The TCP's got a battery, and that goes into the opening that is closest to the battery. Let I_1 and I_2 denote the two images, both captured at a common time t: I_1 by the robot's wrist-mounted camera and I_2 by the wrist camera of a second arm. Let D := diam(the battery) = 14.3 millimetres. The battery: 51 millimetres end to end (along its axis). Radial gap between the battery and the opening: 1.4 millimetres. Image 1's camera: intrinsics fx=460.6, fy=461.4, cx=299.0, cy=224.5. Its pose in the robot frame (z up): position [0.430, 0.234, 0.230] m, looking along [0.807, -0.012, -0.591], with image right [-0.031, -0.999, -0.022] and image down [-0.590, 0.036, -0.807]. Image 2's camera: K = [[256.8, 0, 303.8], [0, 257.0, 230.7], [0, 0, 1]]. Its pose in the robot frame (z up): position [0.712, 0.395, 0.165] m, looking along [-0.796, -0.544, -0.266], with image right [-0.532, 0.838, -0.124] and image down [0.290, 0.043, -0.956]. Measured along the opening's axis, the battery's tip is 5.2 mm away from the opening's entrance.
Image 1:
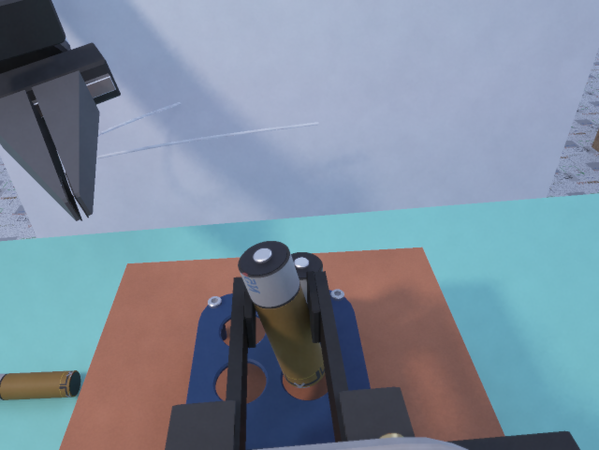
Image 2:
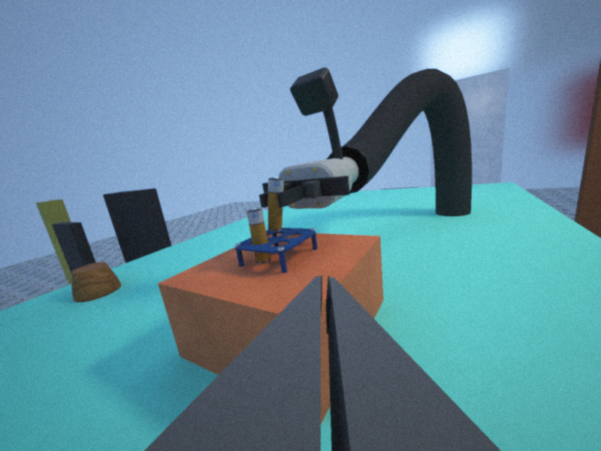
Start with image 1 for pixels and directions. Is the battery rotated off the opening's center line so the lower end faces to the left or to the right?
Right
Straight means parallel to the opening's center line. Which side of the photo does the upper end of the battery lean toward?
The left.
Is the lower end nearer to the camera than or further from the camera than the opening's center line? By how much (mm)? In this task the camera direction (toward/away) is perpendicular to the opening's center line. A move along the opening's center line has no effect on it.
Nearer, 1 mm
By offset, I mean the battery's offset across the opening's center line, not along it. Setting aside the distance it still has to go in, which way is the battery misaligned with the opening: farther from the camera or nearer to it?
Nearer
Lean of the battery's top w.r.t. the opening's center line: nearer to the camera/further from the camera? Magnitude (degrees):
Nearer, 1 deg
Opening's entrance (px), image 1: (307, 376)
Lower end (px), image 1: (305, 369)
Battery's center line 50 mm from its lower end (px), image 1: (263, 257)
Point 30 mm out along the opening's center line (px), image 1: (306, 314)
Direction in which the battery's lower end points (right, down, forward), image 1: [0.23, 0.77, 0.59]
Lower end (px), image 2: (274, 229)
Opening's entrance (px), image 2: (274, 234)
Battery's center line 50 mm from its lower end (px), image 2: (276, 178)
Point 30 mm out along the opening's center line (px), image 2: (269, 204)
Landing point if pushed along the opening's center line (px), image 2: (275, 234)
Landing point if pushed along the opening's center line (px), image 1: (305, 378)
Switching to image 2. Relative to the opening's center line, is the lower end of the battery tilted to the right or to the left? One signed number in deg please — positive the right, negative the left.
-10
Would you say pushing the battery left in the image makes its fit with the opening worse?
No
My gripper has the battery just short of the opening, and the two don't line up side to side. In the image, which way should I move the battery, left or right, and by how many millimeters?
Left, 1 mm
